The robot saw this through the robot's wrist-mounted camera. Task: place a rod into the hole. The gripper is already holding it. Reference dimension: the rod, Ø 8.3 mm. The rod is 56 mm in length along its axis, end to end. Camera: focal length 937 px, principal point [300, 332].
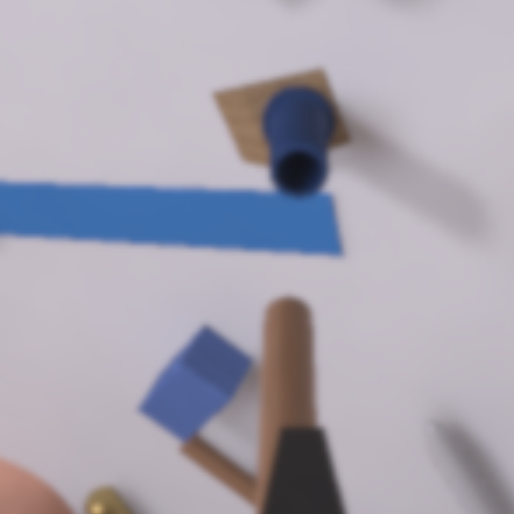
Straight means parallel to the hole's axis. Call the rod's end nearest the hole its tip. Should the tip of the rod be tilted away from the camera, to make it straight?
No
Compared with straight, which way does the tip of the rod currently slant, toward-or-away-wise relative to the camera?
Away from the camera
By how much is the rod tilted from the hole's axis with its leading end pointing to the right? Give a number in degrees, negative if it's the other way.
0
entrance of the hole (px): [299, 172]
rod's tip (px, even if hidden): [288, 316]
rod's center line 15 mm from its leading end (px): [288, 368]
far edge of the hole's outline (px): [299, 193]
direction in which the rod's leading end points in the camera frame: [-0.01, -0.55, 0.84]
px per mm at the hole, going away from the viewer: 4.4
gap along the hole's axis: 47.7 mm
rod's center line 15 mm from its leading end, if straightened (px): [287, 372]
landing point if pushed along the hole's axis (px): [289, 184]
